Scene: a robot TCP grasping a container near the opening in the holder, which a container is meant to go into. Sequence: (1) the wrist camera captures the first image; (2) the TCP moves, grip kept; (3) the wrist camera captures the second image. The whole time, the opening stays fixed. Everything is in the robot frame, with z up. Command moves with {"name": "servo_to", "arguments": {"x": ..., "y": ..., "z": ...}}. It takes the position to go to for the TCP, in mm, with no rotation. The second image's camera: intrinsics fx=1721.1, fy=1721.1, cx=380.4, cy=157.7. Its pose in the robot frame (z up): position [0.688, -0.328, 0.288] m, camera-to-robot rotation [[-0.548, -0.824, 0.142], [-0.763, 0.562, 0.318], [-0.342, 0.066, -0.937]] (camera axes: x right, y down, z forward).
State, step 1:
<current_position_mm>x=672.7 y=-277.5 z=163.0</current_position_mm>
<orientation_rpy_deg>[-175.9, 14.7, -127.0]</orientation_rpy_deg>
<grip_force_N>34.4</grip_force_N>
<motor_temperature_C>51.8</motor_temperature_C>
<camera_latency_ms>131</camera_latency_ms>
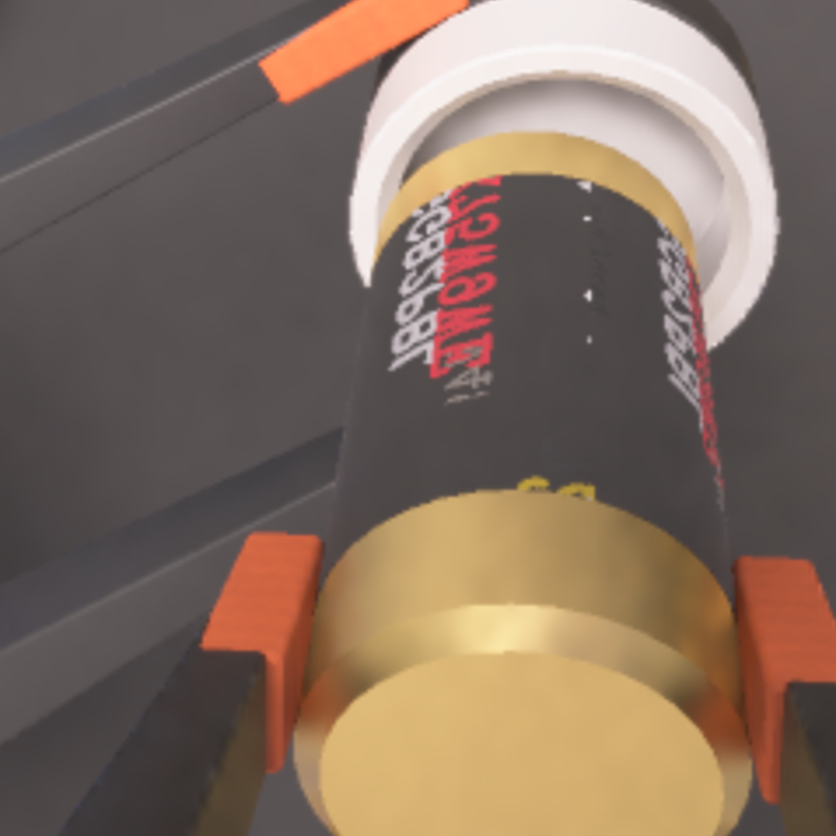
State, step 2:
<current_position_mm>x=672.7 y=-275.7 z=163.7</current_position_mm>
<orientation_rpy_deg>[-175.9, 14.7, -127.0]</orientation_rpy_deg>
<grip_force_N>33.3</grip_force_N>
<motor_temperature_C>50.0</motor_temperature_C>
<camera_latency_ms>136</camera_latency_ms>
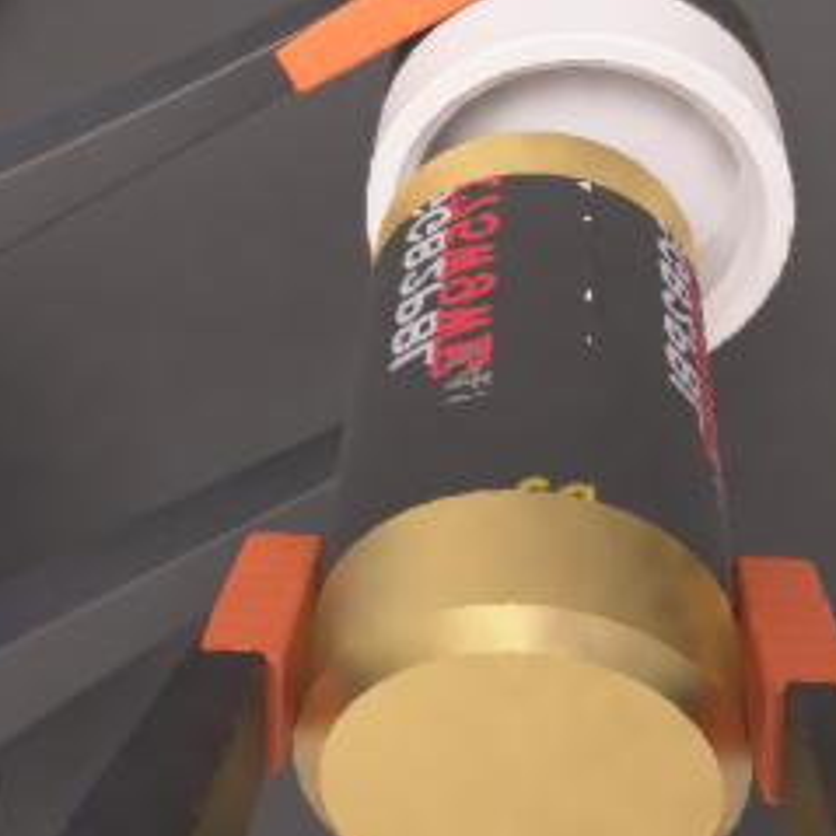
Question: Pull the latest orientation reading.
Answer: [-175.9, 14.7, -127.0]
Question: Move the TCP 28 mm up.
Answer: {"name": "servo_to", "arguments": {"x": 672.7, "y": -275.7, "z": 191.7}}
